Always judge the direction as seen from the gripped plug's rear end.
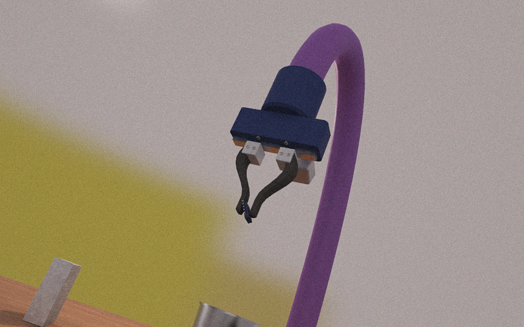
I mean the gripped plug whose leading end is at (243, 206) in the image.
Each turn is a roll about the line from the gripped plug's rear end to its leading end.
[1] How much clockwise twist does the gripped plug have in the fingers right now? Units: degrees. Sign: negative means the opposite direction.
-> 32
